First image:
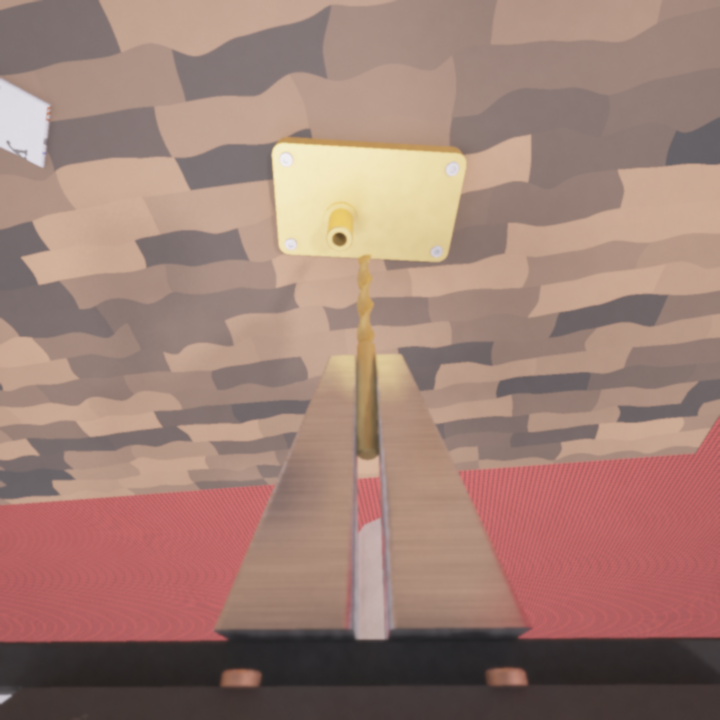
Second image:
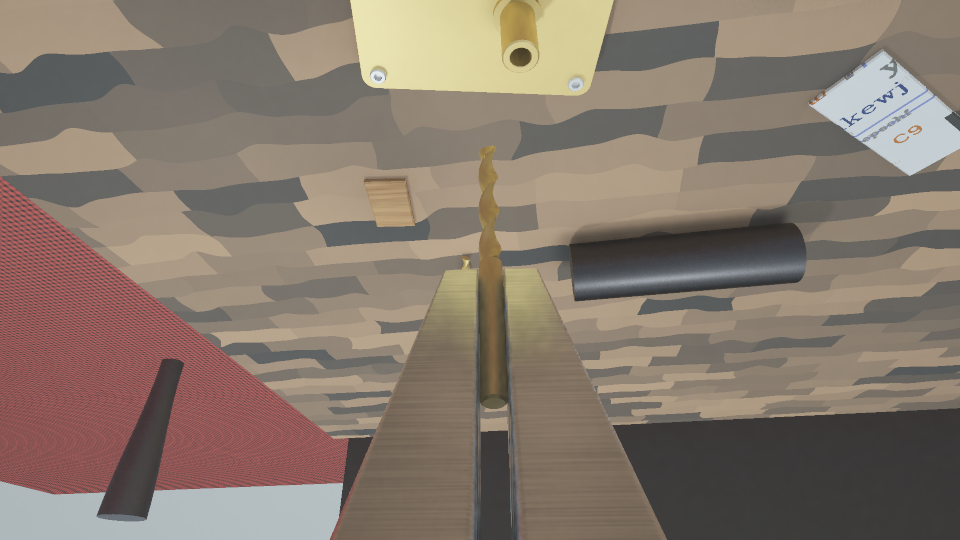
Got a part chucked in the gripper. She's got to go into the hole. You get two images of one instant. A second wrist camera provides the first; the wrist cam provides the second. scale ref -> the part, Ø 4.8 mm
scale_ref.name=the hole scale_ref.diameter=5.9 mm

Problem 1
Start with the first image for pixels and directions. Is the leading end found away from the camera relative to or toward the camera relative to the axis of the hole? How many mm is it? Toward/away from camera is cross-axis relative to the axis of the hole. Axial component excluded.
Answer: toward, 7.2 mm

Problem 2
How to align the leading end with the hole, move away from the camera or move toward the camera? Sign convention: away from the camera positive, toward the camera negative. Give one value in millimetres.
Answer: 7.2

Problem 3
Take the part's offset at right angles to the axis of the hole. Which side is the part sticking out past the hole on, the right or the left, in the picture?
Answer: right

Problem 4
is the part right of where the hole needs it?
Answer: yes

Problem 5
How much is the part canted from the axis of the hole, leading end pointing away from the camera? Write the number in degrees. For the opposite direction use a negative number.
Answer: -8.4

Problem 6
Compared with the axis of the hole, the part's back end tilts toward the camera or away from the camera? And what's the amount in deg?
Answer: away, 8.4°

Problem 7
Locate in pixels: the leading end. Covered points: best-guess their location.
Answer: [364, 257]

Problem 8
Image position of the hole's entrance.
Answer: [339, 239]

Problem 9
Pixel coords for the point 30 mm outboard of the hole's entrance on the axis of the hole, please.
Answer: [336, 278]

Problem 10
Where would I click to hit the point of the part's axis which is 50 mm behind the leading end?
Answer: [366, 378]

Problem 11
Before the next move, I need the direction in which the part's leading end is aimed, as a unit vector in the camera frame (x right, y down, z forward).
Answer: [0.00, -0.75, 0.66]

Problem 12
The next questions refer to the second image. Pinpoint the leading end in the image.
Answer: [487, 150]

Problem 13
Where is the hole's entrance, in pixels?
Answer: [520, 57]

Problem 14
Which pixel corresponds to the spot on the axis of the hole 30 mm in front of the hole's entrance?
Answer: [526, 134]

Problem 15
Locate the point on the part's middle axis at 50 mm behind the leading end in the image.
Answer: [491, 304]

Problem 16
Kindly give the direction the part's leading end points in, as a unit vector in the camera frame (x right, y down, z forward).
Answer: [-0.01, -0.75, 0.67]

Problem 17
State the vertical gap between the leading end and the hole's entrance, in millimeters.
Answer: 28.3 mm

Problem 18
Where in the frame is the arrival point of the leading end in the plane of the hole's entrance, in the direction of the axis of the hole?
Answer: [485, 78]

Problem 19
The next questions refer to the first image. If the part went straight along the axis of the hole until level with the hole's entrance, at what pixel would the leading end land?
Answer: [364, 222]

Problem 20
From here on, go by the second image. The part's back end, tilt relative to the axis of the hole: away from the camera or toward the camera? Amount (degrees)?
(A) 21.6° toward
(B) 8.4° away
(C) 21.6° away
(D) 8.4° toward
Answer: D

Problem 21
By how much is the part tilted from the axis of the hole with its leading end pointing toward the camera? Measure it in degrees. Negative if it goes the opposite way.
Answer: -8.4

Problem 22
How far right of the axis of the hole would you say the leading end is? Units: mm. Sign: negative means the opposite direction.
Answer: -10.0
